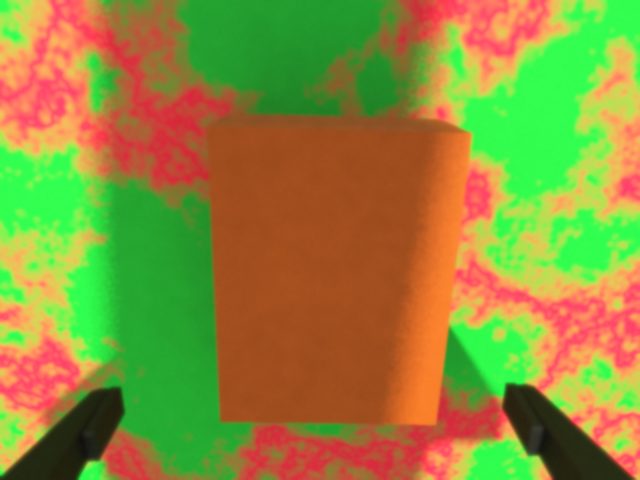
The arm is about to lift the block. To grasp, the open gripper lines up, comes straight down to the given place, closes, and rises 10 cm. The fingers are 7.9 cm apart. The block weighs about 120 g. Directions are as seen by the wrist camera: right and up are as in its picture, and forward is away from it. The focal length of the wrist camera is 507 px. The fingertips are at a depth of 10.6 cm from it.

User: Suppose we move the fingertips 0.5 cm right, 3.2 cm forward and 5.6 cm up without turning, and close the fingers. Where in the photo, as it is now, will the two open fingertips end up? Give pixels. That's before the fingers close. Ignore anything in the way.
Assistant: [187, 153] and [476, 152]

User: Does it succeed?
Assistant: Yes.

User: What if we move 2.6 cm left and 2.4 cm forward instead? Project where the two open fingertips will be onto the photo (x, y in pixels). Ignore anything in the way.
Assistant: [59, 369] and [369, 366]

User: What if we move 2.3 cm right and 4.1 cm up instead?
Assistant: [234, 200] and [612, 198]

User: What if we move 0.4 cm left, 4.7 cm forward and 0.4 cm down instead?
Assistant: [171, 364] and [433, 361]
